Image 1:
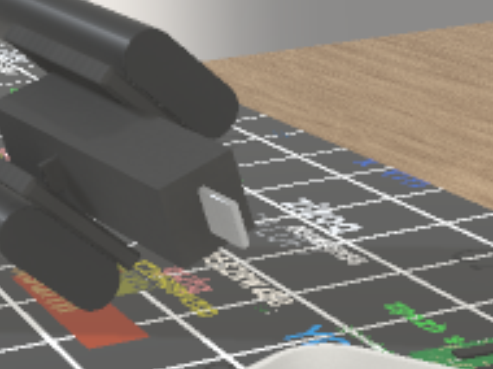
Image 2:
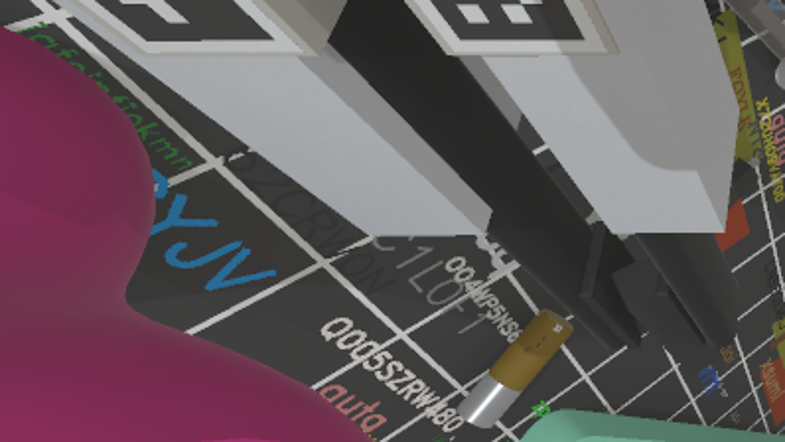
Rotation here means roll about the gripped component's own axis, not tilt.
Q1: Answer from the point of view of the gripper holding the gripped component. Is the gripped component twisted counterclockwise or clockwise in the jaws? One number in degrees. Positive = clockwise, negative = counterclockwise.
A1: -31
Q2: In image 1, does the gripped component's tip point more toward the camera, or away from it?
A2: toward
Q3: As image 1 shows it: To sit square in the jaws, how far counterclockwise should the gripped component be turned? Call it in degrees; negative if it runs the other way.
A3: +31
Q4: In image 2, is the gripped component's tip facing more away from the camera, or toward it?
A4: away
